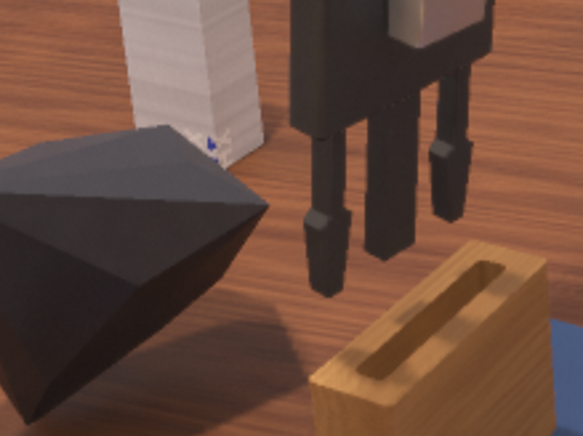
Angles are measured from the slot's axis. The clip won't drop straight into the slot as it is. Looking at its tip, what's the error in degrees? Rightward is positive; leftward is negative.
-6°
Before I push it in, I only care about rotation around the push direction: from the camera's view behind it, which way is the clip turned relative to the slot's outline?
Clockwise
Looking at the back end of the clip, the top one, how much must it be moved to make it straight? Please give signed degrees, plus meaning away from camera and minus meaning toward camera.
+4°
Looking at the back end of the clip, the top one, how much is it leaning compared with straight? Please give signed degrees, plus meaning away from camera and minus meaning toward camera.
-4°
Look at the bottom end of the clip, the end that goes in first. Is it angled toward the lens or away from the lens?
away
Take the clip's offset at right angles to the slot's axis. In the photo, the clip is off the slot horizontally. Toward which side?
The left side
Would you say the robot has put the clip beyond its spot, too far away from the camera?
Yes
